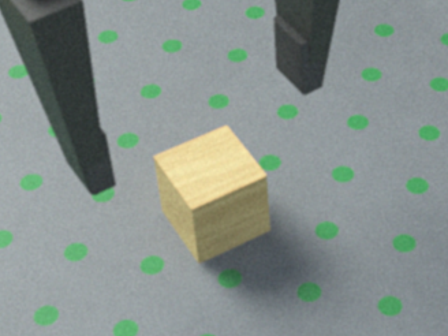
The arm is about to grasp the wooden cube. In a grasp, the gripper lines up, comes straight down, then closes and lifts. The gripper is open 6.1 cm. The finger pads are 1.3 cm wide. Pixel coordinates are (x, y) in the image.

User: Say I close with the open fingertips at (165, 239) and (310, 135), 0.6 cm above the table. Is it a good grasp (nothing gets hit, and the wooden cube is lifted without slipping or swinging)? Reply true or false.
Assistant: true
